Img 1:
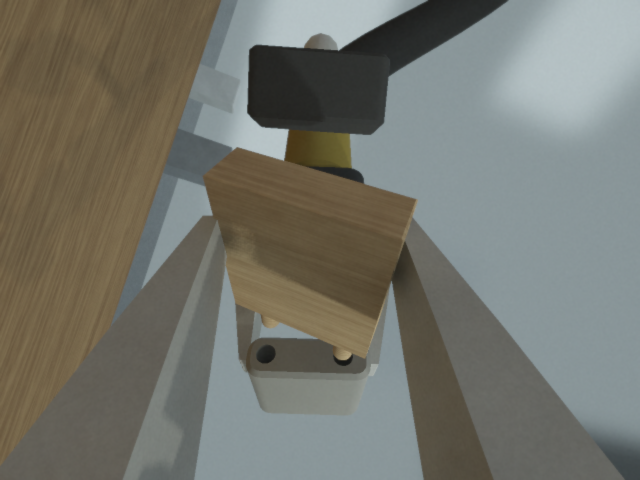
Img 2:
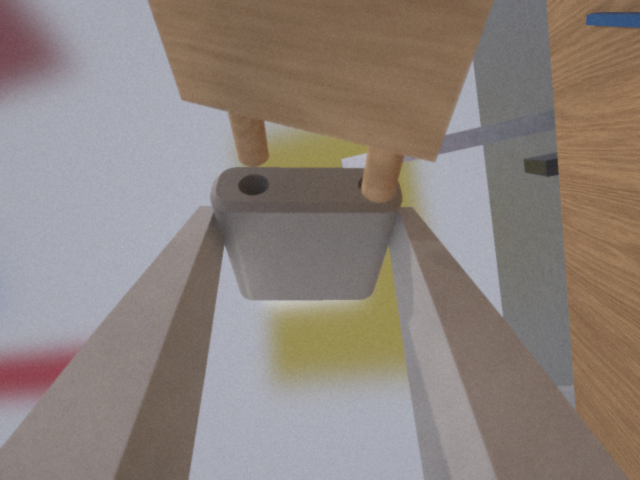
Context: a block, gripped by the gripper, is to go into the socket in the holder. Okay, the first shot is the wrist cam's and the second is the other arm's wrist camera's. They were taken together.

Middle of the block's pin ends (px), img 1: (305, 335)
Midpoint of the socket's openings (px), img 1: (304, 355)
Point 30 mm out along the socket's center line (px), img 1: (303, 314)
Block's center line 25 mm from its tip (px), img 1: (306, 298)
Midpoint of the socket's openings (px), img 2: (313, 184)
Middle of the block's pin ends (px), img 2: (313, 174)
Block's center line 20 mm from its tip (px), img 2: (312, 87)
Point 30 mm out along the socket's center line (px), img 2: (316, 57)
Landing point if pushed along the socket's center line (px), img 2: (312, 197)
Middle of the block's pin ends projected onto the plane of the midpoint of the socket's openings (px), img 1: (305, 344)
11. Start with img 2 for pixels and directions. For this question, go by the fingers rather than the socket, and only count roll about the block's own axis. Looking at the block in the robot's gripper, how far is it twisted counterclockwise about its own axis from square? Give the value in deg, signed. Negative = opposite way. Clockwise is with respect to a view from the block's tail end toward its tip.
-25
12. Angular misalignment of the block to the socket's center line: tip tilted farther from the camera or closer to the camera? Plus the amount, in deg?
1° farther
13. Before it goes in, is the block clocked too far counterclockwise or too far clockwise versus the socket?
clockwise
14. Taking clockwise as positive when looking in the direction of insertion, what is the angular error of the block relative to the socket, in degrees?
22°
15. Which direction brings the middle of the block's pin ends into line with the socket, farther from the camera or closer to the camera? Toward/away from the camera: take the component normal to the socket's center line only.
Farther
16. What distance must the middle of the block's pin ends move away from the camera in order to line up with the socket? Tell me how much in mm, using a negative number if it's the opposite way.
4.3
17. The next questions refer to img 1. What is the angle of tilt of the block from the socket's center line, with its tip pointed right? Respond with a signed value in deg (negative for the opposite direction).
-1
